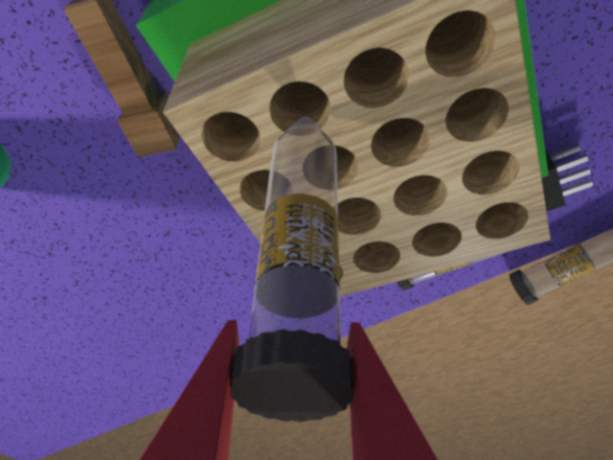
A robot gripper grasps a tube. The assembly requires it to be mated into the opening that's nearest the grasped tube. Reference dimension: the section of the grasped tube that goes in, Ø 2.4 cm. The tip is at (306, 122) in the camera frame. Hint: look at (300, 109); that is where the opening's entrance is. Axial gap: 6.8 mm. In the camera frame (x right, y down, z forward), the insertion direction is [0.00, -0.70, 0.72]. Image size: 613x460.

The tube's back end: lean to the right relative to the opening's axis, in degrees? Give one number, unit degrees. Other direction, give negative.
-2
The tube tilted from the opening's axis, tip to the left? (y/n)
no
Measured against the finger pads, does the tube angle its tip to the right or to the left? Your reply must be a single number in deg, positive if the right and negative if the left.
2
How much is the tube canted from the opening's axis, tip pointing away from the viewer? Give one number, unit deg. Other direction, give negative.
-1
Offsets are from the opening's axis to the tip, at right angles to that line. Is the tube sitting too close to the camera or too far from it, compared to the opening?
Too far
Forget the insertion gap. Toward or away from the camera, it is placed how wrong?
Too far away from the camera
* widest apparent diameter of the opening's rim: 62 px
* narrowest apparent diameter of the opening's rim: 55 px
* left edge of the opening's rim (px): (269, 109)
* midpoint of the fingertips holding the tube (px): (293, 332)
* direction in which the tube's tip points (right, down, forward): [0.03, -0.70, 0.71]
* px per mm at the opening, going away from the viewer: 2.1
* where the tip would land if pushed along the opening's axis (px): (306, 114)
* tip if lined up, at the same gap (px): (299, 118)
